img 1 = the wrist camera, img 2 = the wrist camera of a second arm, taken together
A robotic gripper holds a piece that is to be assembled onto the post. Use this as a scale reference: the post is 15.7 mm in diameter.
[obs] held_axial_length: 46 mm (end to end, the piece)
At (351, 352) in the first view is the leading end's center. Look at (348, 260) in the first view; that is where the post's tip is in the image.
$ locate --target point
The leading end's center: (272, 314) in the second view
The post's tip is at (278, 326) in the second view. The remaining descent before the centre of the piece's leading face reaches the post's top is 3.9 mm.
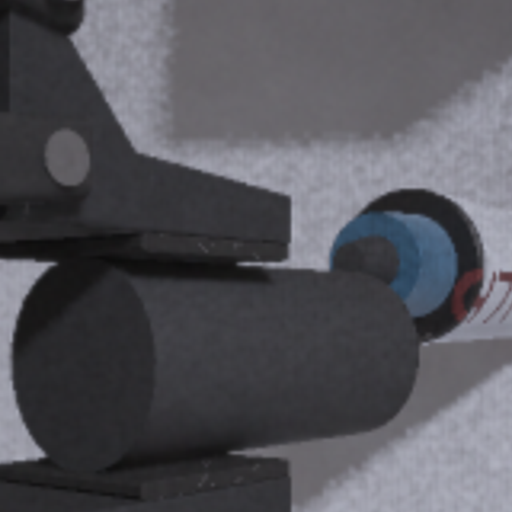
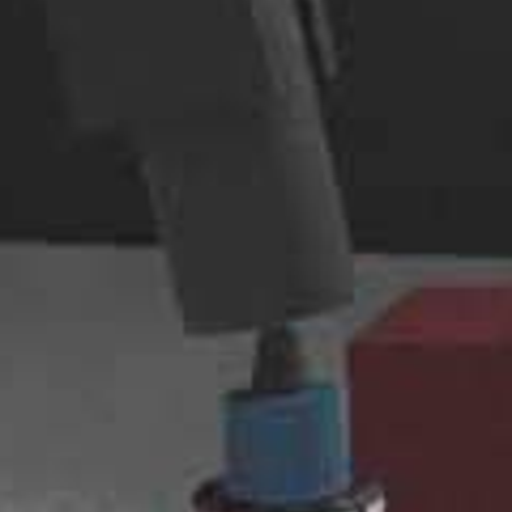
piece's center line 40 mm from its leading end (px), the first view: (121, 362)
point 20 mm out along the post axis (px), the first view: (275, 253)
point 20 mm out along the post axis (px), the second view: (269, 166)
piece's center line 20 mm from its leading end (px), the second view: (233, 148)
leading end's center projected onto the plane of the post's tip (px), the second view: (274, 346)
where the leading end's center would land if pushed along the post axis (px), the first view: (364, 351)

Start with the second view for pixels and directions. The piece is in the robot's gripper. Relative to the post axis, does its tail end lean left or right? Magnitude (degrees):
left, 10 degrees

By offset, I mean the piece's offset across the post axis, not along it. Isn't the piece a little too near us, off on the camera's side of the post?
Yes

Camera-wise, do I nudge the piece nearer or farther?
farther

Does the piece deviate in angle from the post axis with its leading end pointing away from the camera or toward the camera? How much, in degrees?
toward, 3 degrees
